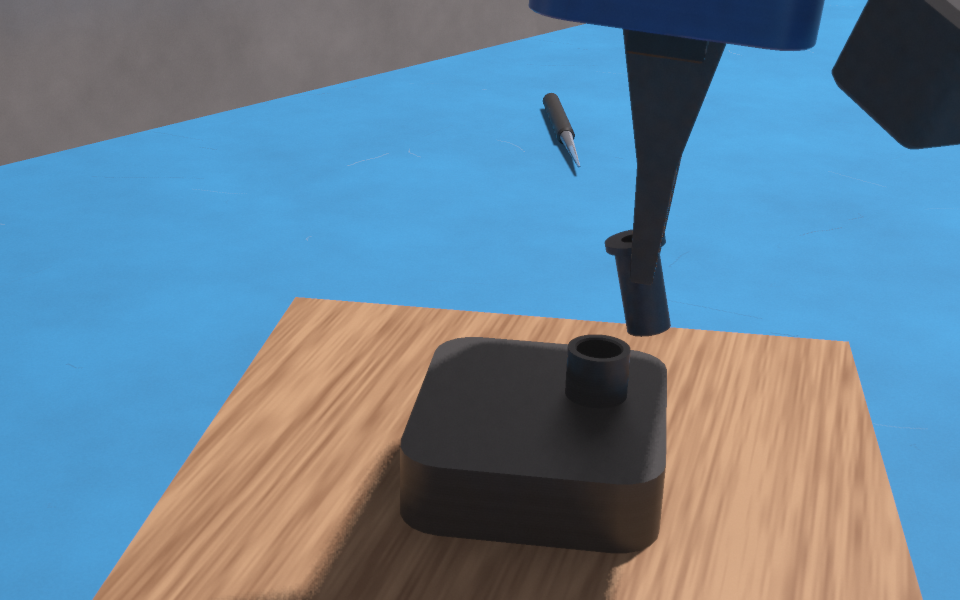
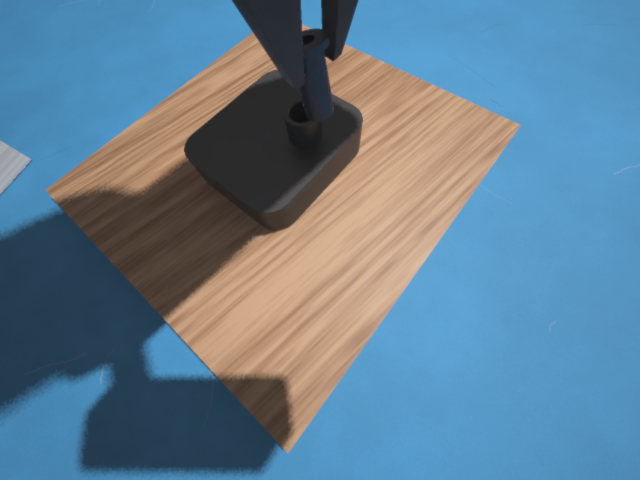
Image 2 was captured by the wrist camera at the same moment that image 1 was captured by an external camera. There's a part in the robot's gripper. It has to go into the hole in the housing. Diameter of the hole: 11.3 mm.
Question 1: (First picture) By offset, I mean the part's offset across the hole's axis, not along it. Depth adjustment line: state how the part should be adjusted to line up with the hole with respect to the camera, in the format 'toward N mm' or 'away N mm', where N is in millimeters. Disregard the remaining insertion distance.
away 2.0 mm

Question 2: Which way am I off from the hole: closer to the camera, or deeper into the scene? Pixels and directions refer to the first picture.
Closer to the camera.

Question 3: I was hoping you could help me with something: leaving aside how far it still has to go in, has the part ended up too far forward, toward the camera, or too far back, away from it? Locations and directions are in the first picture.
forward

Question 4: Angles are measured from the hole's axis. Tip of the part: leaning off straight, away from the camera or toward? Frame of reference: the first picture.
Toward

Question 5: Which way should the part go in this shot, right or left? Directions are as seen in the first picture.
It should go left.

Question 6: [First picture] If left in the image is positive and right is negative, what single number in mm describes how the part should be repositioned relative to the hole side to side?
+11.9 mm

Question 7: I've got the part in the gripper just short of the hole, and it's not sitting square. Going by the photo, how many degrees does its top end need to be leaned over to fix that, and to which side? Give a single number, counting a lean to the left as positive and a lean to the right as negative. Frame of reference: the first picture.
-13°

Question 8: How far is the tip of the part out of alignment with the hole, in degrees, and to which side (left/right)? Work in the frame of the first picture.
13 degrees, right

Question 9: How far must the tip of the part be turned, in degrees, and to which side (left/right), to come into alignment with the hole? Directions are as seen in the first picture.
13 degrees, left
